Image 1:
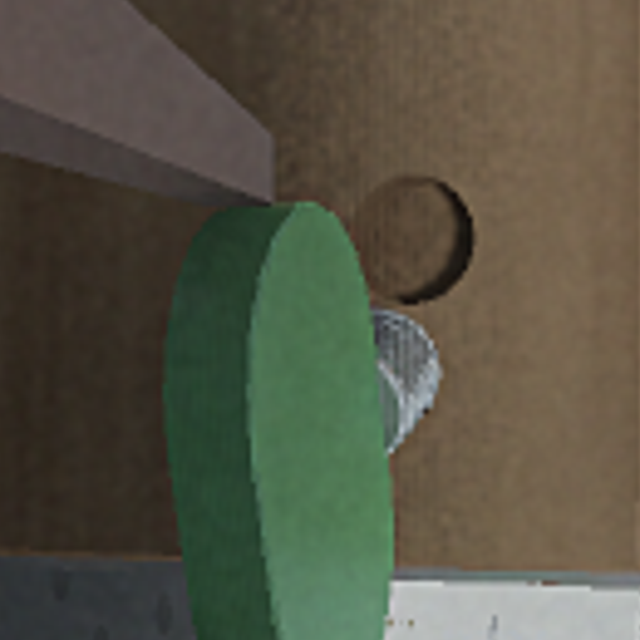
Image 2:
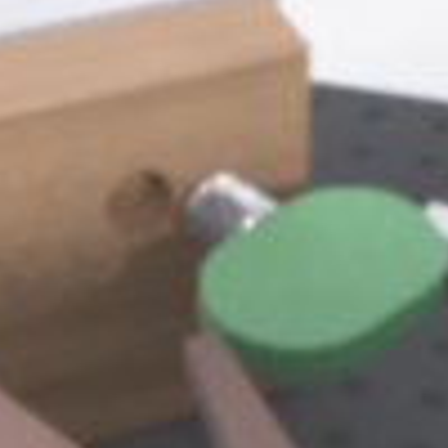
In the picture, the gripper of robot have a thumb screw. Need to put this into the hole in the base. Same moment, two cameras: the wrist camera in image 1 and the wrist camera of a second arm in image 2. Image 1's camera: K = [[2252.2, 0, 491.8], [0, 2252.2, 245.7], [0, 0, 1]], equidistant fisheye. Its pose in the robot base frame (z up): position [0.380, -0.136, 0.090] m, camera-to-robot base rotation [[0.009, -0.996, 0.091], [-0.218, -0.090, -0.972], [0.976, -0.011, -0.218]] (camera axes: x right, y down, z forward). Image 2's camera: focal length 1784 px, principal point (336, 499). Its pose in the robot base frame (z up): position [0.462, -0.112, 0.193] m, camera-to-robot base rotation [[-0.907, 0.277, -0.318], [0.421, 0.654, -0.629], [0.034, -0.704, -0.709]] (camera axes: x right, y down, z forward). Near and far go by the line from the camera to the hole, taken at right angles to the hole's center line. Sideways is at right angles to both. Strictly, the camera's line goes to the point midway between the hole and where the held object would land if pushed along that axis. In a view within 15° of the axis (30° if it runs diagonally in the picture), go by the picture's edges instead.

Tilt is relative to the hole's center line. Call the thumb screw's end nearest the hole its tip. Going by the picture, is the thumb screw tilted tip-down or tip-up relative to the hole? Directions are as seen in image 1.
tip-up
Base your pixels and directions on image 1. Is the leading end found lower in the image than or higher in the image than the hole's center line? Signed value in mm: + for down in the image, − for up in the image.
10.1
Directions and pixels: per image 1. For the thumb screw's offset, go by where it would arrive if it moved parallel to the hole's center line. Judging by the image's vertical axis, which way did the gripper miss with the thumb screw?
Down
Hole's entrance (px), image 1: (410, 239)
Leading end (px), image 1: (382, 365)
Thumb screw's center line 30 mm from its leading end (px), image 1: (250, 510)
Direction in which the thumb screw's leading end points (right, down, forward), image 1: [0.24, -0.27, 0.93]
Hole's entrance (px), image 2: (140, 202)
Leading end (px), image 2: (212, 203)
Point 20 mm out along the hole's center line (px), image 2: (193, 285)
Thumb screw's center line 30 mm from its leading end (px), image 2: (365, 307)
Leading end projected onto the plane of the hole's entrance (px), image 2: (207, 196)
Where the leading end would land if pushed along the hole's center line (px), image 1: (388, 366)
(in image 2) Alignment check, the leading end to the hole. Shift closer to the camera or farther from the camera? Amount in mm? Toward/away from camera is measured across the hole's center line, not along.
Closer, 5.9 mm
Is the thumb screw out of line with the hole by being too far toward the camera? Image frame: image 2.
No
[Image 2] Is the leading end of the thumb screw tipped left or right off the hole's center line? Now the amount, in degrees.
Left, 17.7 degrees
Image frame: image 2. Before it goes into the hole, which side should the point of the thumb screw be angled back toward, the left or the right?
It should be angled back toward the right.
